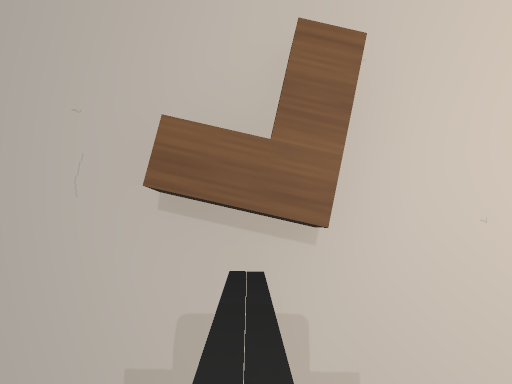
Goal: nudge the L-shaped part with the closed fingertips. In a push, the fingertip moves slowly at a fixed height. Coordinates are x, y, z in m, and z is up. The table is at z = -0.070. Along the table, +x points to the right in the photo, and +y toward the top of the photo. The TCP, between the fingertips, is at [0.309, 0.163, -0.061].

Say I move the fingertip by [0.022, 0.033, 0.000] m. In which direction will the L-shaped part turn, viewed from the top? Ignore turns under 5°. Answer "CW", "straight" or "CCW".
CCW

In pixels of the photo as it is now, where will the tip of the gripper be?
[298, 196]

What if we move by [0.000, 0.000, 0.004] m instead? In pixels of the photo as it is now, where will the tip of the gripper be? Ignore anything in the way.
[246, 278]
